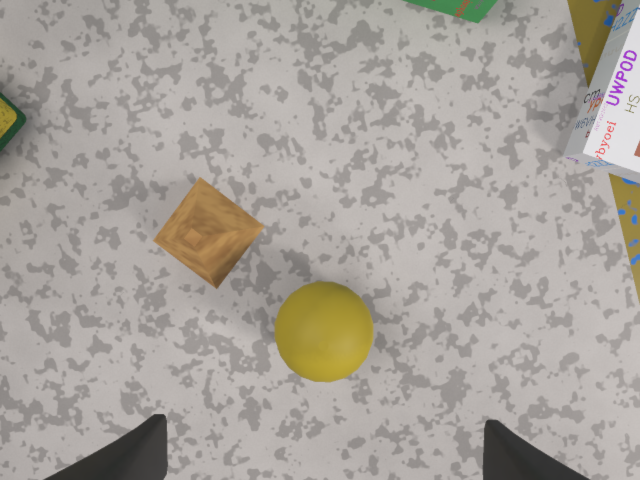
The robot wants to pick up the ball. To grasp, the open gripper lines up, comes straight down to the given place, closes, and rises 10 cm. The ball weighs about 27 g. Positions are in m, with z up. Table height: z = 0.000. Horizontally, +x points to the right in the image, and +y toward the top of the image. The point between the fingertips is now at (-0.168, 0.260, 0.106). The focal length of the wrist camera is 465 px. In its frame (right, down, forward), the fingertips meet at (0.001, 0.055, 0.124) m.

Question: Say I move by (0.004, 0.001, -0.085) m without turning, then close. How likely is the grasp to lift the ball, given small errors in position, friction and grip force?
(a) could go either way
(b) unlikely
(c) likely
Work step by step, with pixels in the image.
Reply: Open fingertips: (241, 344) and (428, 347)
Their height above the table: 0.021 m
Way in: clear.
The fingers overlap it by 0.023 m from their tips.
Width at the pads: 0.043 m
Once gripped, the pads press on it head-on.
Weight: about 27 g
Center of mass: (323, 330), 0.007 m horizontally from the middle of where it's gripped
The pads can hold that.
Answer: c
